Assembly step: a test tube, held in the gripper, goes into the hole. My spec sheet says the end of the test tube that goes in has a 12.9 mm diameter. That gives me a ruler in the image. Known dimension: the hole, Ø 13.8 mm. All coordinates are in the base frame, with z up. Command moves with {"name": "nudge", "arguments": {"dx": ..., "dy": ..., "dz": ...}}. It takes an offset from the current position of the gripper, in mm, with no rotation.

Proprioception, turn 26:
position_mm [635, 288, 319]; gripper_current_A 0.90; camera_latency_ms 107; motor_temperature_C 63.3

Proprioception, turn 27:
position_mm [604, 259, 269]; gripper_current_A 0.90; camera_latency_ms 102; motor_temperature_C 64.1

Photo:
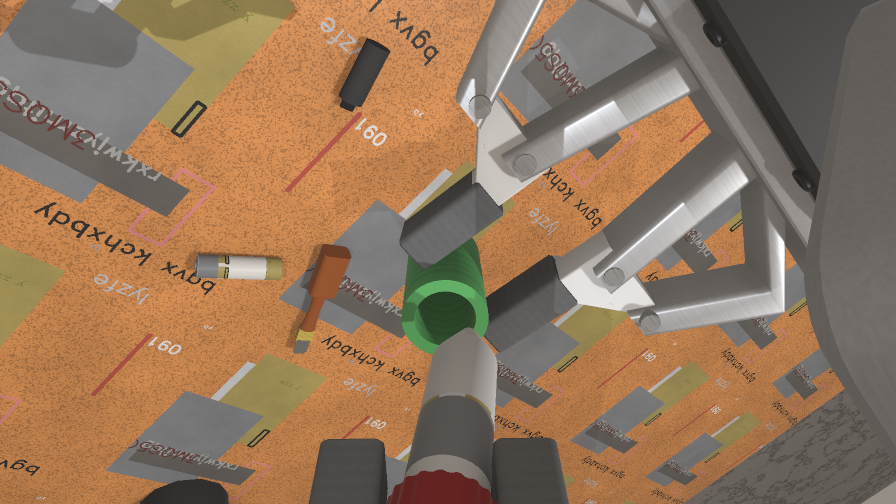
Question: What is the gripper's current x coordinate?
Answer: 604 mm
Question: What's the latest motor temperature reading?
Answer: 64.1 C
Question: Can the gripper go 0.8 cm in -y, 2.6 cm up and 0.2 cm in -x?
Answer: {"name": "nudge", "arguments": {"dx": -2, "dy": -8, "dz": 26}}
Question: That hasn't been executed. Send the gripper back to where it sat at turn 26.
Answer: {"name": "nudge", "arguments": {"dx": 31, "dy": 29, "dz": 50}}
